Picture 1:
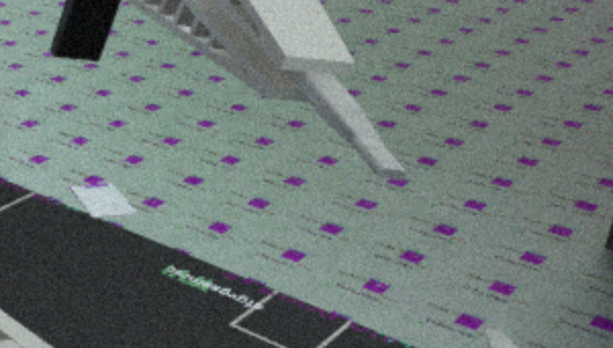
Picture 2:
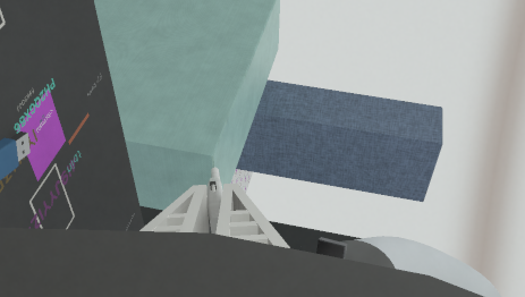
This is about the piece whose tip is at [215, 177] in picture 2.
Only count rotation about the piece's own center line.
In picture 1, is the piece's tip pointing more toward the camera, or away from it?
toward
